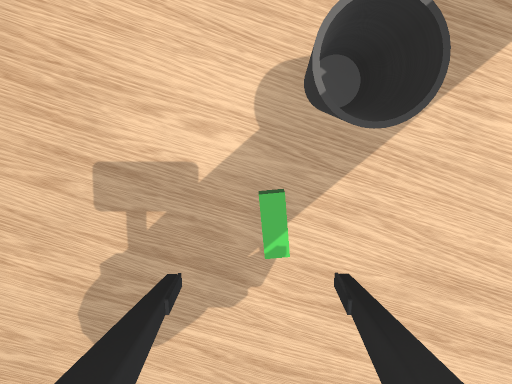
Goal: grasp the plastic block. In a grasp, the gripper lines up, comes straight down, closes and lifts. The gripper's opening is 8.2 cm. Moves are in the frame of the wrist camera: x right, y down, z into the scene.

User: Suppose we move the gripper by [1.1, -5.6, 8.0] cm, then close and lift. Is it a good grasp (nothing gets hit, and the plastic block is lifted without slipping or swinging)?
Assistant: No

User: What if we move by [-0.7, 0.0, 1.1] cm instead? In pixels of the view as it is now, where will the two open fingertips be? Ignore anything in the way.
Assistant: [174, 273] and [317, 273]

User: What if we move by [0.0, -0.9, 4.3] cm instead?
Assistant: [197, 247] and [317, 247]

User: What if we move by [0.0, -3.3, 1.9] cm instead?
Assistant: [189, 216] and [325, 215]

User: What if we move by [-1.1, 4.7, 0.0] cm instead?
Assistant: [161, 366] and [313, 366]
